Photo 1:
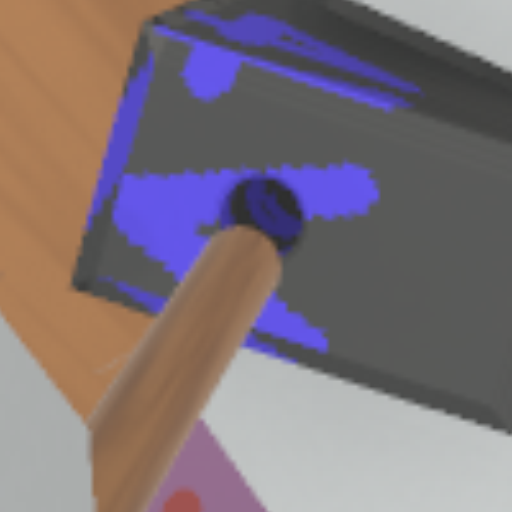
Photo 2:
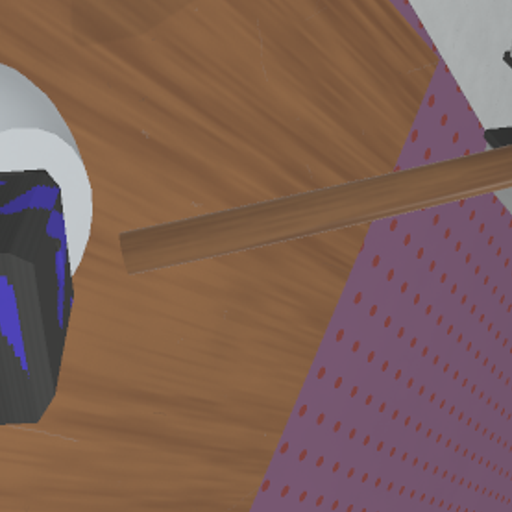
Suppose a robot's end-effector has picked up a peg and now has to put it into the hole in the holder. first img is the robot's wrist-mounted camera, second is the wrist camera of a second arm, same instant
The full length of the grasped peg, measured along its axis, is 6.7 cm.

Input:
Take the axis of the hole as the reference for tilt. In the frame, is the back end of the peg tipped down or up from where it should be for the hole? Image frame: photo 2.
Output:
up
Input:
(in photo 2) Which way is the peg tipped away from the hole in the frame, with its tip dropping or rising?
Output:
dropping
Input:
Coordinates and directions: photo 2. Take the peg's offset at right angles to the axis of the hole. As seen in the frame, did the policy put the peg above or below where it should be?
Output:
Above
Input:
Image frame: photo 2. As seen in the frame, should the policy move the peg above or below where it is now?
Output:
Below
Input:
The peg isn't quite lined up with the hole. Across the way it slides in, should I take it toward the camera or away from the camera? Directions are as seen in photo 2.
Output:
away
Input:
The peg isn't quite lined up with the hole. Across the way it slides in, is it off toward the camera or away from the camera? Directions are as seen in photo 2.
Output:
toward
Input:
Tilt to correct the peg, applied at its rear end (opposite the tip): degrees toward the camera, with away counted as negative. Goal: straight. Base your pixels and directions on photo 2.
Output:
-4°
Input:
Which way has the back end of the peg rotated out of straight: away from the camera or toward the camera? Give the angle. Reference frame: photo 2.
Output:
Toward the camera, 4°
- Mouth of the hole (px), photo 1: [259, 220]
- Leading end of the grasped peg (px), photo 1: [241, 265]
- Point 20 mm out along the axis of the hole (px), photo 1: [173, 300]
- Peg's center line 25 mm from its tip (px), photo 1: [113, 468]
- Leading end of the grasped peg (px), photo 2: [124, 253]
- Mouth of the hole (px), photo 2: [59, 266]
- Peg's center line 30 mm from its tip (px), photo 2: [433, 184]
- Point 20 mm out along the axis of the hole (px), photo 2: [268, 248]
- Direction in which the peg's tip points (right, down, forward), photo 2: [-0.96, 0.21, -0.19]
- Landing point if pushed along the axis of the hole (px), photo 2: [57, 258]
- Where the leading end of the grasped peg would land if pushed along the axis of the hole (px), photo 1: [266, 241]
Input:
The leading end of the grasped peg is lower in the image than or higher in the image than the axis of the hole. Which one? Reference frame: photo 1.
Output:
Lower
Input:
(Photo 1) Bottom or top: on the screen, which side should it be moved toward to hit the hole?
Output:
top
